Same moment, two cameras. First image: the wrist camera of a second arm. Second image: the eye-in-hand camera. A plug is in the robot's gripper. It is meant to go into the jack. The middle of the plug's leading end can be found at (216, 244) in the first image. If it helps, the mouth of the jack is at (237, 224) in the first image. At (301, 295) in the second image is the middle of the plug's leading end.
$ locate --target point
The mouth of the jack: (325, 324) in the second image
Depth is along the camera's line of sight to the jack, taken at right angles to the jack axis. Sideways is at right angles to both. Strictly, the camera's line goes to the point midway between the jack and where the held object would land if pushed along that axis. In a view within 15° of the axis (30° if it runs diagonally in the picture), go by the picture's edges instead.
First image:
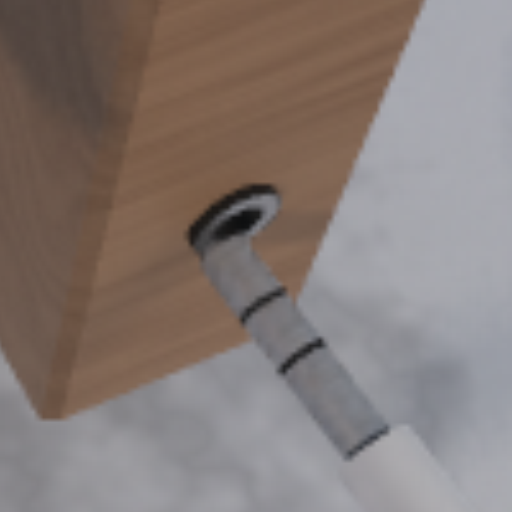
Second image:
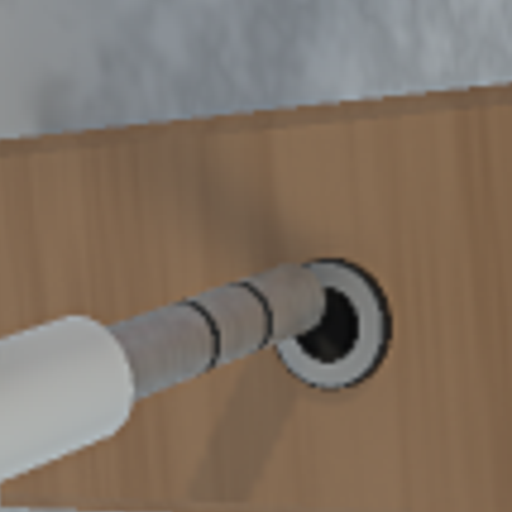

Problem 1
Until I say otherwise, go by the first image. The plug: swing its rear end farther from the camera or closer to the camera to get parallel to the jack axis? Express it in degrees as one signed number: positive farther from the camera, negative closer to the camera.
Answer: -7
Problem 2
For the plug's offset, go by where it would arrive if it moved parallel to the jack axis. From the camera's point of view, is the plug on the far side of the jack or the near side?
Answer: The far side
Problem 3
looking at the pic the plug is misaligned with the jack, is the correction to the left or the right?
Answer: to the right
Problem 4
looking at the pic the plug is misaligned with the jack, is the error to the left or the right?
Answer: to the left
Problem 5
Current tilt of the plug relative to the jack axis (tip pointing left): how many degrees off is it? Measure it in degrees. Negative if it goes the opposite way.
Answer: 5
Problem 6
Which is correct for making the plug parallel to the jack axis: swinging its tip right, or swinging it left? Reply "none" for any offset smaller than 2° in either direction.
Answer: right
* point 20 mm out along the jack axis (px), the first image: (326, 362)
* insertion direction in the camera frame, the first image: [-0.40, -0.79, 0.46]
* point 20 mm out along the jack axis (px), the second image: (203, 349)
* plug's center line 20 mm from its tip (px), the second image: (164, 347)
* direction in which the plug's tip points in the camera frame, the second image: [0.63, -0.22, 0.75]
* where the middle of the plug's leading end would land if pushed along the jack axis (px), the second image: (303, 294)
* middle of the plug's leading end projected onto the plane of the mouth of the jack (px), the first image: (213, 241)
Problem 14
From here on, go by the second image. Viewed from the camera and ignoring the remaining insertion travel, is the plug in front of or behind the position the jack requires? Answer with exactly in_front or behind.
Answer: behind
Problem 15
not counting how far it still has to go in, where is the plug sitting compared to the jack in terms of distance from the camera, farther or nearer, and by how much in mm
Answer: farther, 1.7 mm
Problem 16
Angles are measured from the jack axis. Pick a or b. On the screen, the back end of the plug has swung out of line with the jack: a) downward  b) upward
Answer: a
